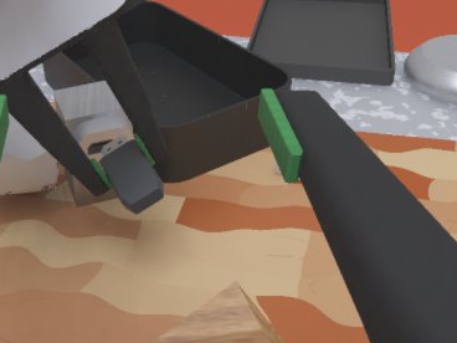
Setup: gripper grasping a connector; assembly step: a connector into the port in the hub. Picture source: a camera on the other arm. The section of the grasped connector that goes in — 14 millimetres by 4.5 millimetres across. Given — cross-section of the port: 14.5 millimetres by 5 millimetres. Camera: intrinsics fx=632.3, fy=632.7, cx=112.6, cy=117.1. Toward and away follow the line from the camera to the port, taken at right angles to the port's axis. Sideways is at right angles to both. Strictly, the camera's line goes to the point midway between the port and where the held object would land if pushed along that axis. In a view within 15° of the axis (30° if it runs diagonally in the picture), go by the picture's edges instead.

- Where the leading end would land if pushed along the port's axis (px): (101, 120)
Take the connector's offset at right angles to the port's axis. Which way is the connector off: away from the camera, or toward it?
toward
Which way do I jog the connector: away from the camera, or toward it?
away
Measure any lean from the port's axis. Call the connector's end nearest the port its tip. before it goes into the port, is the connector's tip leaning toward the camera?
yes
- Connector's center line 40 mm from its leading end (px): (144, 196)
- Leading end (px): (113, 143)
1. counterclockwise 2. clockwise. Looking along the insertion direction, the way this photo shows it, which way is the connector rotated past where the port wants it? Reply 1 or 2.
1
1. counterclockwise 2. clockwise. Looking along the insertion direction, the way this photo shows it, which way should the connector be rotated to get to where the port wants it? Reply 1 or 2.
2
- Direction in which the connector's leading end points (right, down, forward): [-0.33, -0.53, 0.78]
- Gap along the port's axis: 23 mm
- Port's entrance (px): (102, 146)
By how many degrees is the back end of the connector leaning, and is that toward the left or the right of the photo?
2.2°, toward the right.
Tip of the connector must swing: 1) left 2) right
2
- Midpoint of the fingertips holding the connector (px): (131, 173)
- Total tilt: 5.9 deg
